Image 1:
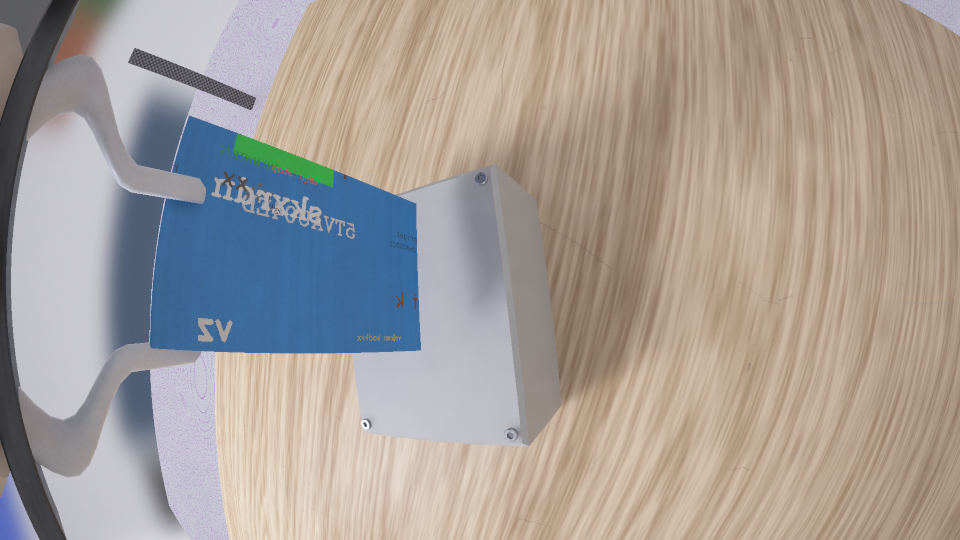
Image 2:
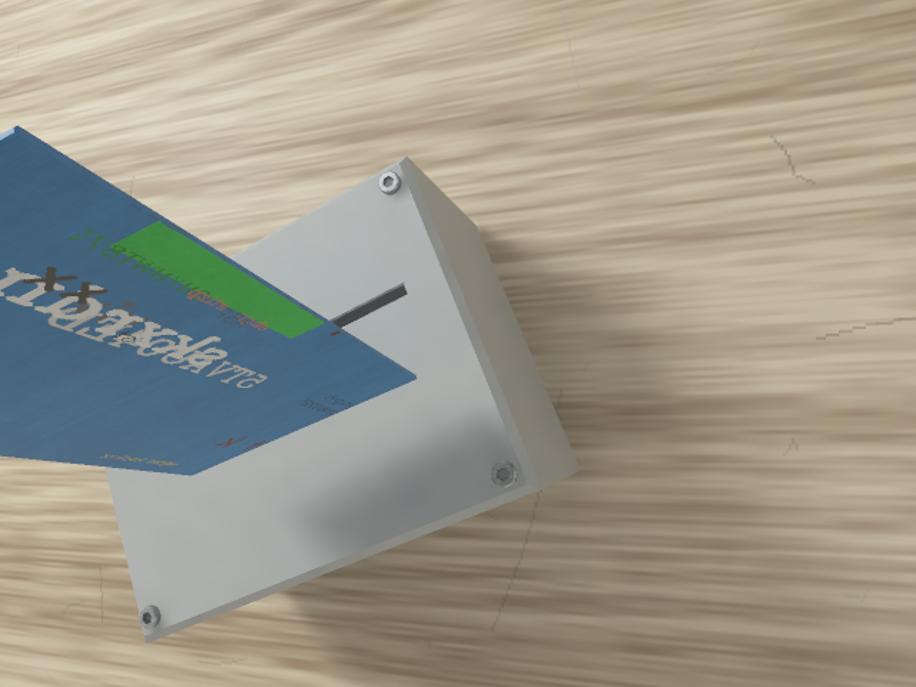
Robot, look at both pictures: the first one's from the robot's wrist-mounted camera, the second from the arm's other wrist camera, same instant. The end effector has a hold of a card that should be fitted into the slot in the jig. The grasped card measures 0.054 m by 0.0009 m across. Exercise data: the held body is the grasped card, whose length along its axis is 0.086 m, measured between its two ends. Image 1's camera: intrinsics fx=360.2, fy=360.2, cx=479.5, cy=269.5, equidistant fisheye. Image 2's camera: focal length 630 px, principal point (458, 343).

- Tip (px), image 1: (417, 274)
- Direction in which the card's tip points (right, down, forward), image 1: [0.53, 0.14, 0.83]
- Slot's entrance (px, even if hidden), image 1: (392, 284)
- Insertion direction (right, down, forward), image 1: [0.42, 0.07, 0.90]
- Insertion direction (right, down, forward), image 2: [0.32, 0.12, 0.94]
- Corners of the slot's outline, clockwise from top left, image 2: (210, 382), (403, 284), (406, 293), (213, 391)
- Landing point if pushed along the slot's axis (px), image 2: (332, 427)
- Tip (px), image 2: (300, 427)
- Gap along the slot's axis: 13.0 mm
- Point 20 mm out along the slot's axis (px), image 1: (359, 281)

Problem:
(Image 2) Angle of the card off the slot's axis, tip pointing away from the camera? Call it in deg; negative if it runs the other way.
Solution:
1
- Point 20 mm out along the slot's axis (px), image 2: (249, 328)

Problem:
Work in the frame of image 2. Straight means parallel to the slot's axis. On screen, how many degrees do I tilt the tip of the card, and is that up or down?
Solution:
8°, up

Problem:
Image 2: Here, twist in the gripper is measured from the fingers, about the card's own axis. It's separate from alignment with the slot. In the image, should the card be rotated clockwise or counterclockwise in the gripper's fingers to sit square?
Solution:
clockwise

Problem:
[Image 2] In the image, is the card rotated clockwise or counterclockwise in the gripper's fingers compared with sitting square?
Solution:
counterclockwise
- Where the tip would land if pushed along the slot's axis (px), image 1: (436, 276)
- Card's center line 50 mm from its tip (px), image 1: (292, 248)

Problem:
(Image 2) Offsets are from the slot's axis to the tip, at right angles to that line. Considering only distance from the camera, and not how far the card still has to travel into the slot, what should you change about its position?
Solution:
Move it farther from the camera

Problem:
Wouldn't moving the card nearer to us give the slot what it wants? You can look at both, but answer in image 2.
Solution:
No
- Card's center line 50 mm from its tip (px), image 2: (108, 374)
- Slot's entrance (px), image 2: (303, 340)

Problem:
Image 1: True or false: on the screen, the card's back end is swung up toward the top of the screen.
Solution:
True

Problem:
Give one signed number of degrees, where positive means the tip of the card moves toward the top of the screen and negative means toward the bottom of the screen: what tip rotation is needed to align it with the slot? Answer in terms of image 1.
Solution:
4
